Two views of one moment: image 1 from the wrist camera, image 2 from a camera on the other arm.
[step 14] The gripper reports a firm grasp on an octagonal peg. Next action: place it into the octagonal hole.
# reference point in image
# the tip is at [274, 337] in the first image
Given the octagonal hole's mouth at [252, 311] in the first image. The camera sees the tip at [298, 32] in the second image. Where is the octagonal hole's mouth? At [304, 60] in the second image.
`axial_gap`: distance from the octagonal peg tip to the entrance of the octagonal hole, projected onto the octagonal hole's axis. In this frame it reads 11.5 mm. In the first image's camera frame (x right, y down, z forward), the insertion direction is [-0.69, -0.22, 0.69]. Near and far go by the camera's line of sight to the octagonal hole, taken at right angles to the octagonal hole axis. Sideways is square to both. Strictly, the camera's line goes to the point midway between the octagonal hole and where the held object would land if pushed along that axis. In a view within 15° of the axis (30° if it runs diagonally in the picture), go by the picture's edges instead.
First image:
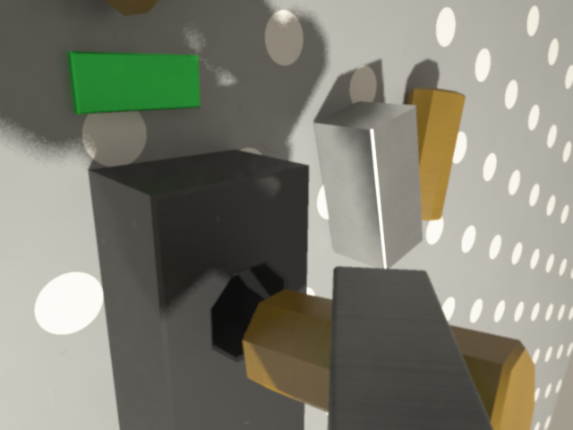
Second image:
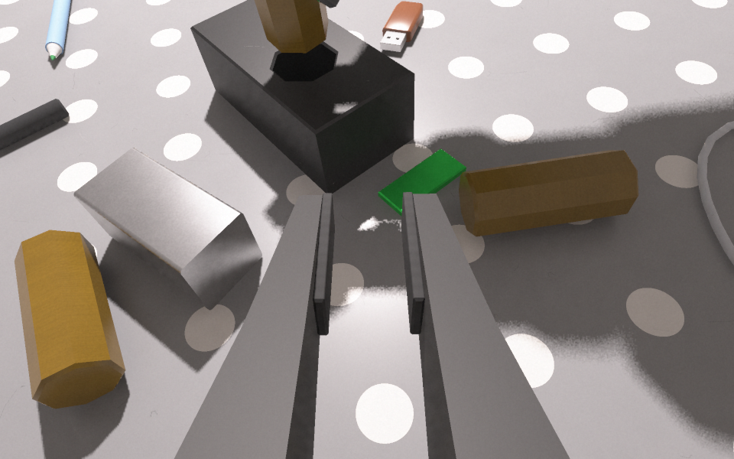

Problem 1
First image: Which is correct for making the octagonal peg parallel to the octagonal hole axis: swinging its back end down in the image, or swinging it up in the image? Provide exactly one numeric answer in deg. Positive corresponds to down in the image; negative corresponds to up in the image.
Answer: 11
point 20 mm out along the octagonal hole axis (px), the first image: [299, 339]
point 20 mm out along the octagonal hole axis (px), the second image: [295, 17]
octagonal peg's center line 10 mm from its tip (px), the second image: [293, 13]
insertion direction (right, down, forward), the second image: [0.07, 0.58, 0.81]
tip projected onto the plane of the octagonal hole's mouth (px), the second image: [303, 56]
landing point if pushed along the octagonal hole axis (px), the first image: [248, 321]
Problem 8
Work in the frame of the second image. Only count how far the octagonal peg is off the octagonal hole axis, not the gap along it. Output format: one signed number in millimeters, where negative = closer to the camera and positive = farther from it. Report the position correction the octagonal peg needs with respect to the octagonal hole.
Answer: -3.0
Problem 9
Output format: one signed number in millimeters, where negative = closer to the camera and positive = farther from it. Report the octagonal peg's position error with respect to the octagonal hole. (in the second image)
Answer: 3.0
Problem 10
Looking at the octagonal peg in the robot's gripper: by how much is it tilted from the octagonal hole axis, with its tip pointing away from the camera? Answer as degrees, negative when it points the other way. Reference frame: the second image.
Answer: 11
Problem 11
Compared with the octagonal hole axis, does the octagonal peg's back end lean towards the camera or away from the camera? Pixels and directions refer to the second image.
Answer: towards
